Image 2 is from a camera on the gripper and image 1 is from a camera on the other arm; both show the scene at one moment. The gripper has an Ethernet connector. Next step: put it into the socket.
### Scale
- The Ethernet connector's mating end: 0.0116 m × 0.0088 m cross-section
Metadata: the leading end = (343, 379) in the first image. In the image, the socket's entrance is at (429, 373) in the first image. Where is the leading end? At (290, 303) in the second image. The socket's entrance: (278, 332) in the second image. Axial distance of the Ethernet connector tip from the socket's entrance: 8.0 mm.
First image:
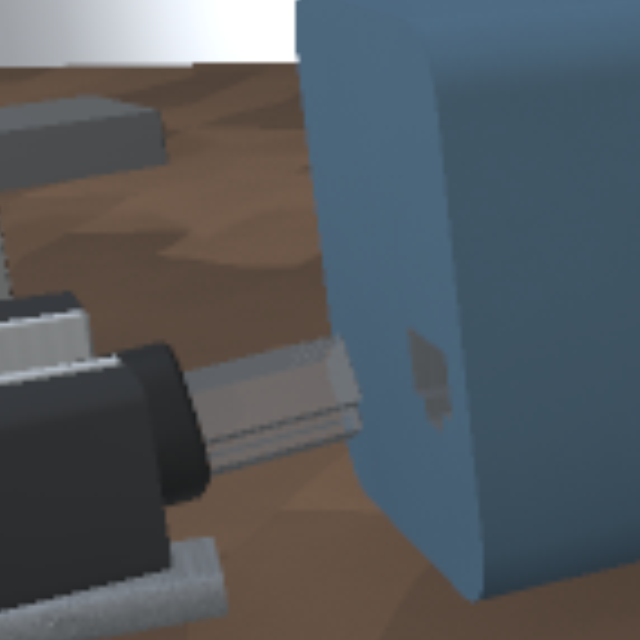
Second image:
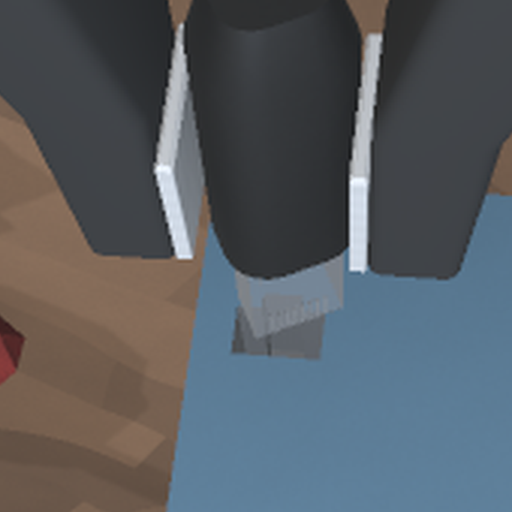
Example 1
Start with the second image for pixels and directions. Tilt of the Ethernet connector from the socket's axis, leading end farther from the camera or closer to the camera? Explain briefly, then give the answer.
If it were straight, the Ethernet connector would be seen about 31° from end-on
It's seen about 36° from end-on
Its rear end leans 36 - 31 = 5° farther from the camera, so its leading end points closer to the camera
Final answer: closer
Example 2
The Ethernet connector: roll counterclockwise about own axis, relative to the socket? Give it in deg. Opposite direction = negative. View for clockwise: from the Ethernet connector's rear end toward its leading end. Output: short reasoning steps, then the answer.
Across its leading end, its midline runs from (247, 319) to (333, 288)
Matched to the socket, that would run from (244, 300) to (336, 307)
So it's rolled about 28° counterclockwise
Final answer: 28
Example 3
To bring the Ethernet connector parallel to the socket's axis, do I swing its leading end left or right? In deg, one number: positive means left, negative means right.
-1
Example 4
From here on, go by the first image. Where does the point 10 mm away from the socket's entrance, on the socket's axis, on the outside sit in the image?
(328, 391)
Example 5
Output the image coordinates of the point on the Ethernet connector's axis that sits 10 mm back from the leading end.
(240, 405)
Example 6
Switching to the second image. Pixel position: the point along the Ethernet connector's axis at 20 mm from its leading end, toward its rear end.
(282, 192)
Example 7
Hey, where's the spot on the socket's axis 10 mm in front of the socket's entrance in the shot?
(273, 291)
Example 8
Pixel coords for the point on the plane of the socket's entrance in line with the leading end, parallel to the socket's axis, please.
(293, 336)
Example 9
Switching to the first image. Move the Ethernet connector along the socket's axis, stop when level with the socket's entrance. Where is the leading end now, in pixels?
(422, 365)
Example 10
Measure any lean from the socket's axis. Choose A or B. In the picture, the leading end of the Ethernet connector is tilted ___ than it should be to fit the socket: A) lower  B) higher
B
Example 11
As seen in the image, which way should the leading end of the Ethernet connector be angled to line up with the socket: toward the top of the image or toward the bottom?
bottom
